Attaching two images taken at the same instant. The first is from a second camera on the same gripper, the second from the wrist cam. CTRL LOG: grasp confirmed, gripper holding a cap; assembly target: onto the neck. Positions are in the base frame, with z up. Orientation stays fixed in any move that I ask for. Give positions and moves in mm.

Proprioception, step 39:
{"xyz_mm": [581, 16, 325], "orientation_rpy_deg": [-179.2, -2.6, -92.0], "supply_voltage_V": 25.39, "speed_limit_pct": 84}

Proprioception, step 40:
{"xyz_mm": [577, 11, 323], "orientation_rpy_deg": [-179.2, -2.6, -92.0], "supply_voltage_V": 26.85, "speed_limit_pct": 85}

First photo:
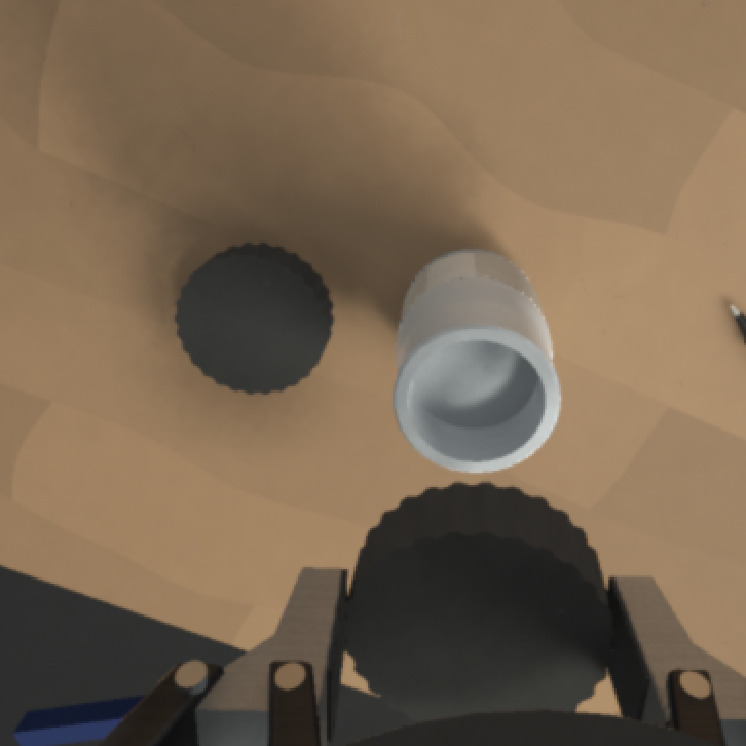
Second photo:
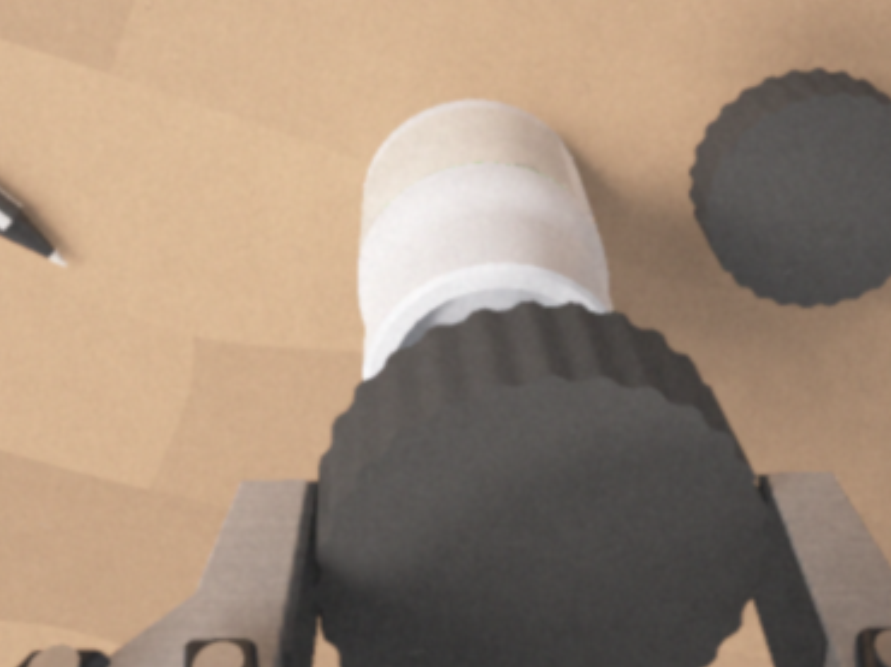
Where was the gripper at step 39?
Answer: [581, 16, 325]
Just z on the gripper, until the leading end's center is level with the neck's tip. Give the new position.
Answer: [577, 11, 280]
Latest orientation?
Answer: [-179.2, -2.6, -92.0]
